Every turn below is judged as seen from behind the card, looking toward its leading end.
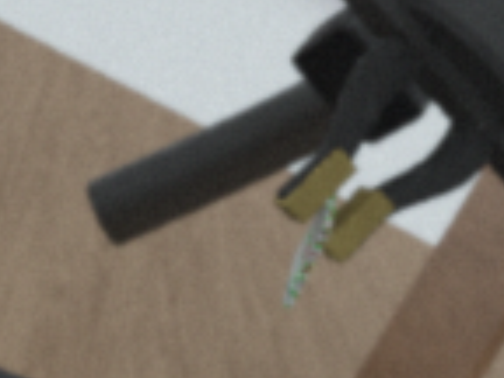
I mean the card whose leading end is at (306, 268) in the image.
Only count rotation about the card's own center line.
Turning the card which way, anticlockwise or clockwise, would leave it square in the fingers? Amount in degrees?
Anticlockwise, 23 deg

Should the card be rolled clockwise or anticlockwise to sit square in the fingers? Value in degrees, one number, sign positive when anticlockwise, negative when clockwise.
23
